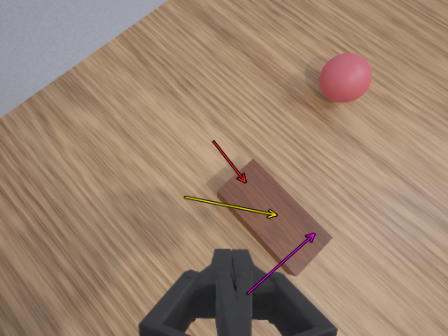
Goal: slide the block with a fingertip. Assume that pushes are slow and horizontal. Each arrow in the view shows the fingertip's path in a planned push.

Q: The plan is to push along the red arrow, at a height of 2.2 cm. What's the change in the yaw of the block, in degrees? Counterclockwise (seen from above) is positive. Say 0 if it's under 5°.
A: 0
